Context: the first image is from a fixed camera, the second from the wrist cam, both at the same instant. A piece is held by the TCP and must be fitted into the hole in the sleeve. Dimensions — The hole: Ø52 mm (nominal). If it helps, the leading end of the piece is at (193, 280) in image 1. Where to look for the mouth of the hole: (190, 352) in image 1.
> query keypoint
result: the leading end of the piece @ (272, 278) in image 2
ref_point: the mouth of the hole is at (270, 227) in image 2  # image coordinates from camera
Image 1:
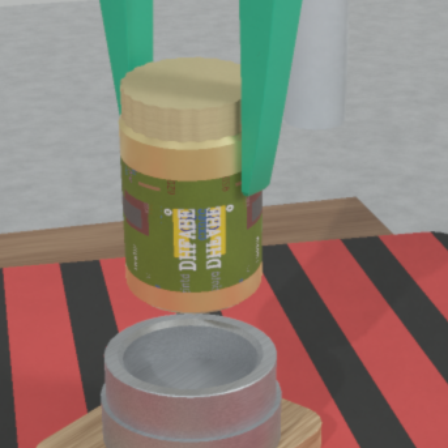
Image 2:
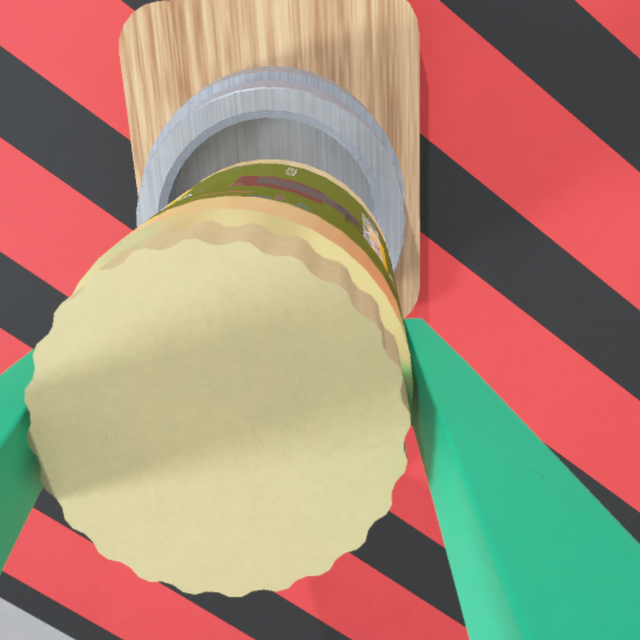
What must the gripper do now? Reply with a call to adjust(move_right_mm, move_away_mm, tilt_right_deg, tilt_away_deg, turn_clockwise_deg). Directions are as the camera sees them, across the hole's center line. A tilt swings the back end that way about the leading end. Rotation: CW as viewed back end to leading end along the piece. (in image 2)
adjust(-1.3, -3.7, 4, 4, 0)
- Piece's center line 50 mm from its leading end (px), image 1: (191, 160)
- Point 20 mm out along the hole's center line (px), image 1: (189, 305)
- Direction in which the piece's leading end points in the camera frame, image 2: [0.08, -0.31, 0.95]
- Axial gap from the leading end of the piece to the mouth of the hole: 29 mm
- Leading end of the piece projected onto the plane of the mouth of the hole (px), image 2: (275, 242)
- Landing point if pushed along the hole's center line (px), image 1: (195, 347)
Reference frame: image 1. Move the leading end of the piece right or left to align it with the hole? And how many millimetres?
Left, 2 mm
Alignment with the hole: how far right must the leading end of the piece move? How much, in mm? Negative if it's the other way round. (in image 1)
-2
